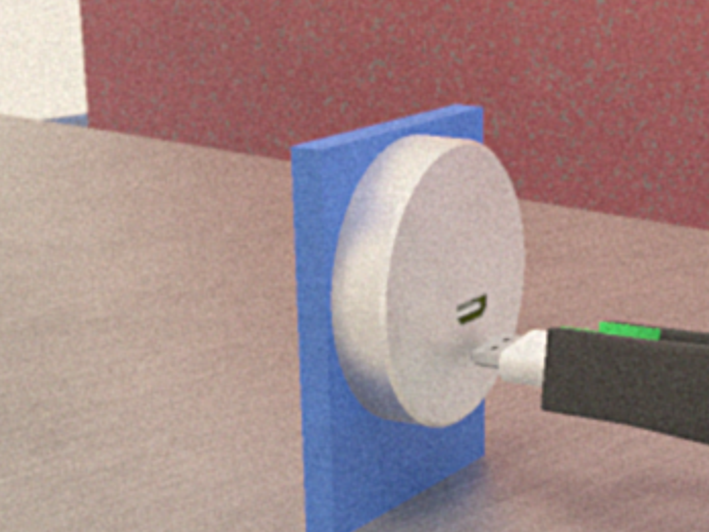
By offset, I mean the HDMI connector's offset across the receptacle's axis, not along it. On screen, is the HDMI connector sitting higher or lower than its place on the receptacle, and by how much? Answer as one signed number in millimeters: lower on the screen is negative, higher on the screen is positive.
-9.3 mm
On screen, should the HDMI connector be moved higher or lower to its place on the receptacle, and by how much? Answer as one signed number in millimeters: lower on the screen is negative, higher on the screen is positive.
+9.3 mm
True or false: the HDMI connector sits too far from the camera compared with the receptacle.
True
